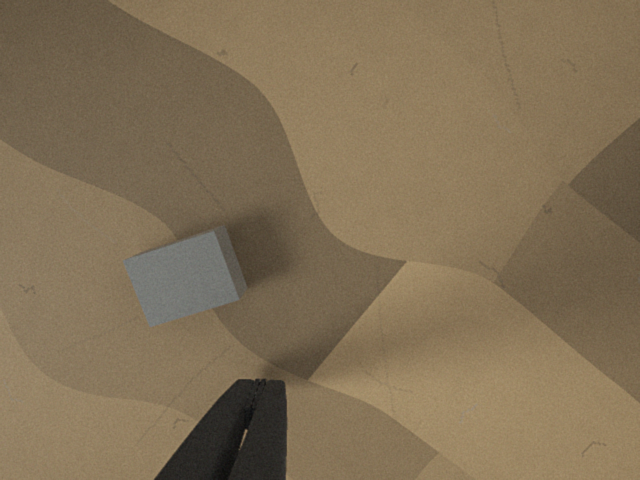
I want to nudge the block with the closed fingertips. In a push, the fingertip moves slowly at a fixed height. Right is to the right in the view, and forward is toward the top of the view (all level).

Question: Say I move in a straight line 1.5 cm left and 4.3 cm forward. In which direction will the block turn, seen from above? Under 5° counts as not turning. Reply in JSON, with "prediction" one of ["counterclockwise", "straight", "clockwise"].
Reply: {"prediction": "counterclockwise"}
